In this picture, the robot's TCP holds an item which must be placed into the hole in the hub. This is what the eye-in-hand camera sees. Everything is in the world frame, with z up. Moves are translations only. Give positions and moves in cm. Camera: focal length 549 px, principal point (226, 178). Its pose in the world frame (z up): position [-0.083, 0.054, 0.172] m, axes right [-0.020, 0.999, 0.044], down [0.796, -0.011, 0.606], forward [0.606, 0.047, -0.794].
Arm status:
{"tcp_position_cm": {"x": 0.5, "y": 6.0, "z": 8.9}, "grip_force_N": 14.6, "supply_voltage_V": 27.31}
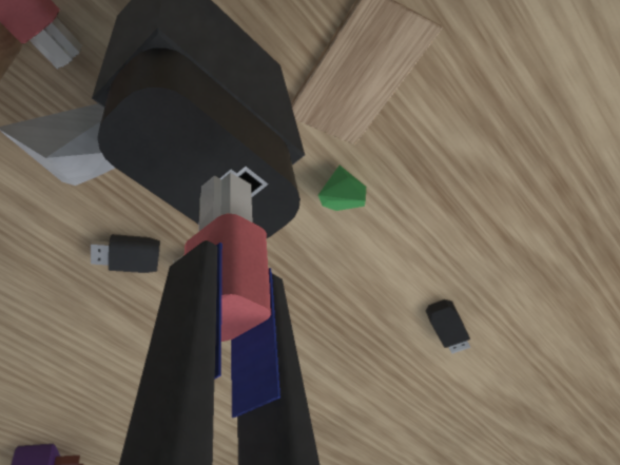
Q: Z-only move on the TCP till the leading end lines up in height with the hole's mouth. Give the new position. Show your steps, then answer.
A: Now at {"x": 0.5, "y": 6.0, "z": 8.9}
Move by {"x": 0.0, "y": 0.0, "z": -1.2}
x: 0.5 + 0.0 = 0.5
y: 6.0 + 0.0 = 6.0
z: 8.9 - 1.2 = 7.7
Final answer: {"x": 0.5, "y": 6.0, "z": 7.7}
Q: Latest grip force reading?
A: 14.6 N
